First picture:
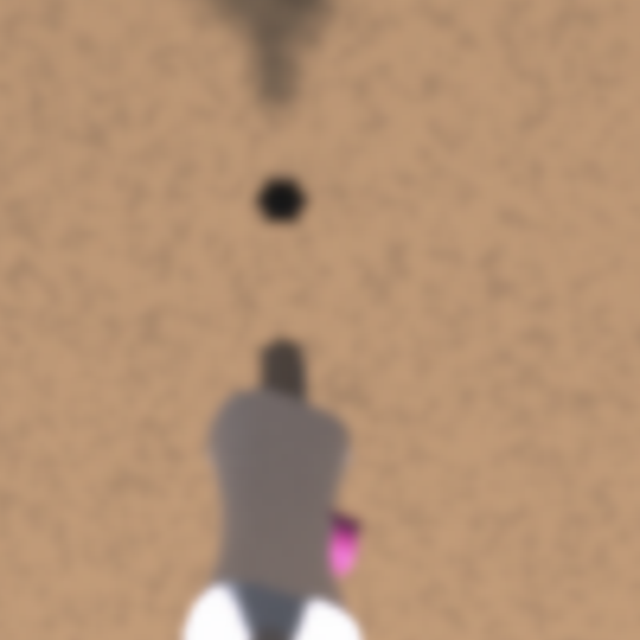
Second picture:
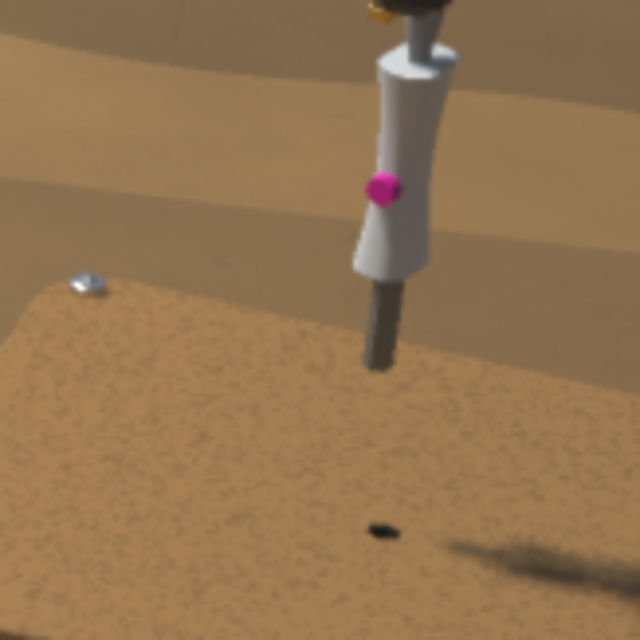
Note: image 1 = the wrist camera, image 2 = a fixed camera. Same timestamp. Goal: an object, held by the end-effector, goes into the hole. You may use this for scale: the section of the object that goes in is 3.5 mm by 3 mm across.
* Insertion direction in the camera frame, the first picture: [0.08, -0.44, 0.90]
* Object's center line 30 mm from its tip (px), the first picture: (275, 563)
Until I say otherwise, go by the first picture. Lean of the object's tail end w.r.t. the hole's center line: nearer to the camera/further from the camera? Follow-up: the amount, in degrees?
Further, 0.8 degrees
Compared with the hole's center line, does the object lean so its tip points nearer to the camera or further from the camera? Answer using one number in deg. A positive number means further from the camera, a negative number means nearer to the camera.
-0.8
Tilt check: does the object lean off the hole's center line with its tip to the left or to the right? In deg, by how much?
Left, 3.2 degrees
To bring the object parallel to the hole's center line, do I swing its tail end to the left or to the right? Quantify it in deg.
Left, 3.2 degrees
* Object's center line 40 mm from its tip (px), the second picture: (419, 55)
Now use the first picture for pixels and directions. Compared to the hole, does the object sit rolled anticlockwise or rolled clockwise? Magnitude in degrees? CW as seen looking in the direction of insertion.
Unclear from this view: somewhere between 49.0 degrees clockwise and 16.0 degrees clockwise. A closer look or another angle would help.
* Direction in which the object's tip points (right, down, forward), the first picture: [0.02, -0.46, 0.89]
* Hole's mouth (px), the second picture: (384, 531)
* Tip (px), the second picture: (377, 365)
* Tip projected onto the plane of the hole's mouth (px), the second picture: (349, 530)
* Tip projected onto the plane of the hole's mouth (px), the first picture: (302, 245)
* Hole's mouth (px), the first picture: (281, 200)
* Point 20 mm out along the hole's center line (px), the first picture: (262, 296)
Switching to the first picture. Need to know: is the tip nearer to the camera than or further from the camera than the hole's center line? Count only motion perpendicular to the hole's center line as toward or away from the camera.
Further
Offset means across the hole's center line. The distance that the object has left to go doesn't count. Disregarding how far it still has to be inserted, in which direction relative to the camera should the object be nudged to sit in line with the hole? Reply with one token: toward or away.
toward
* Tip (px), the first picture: (283, 357)
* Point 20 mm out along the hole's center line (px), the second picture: (410, 382)
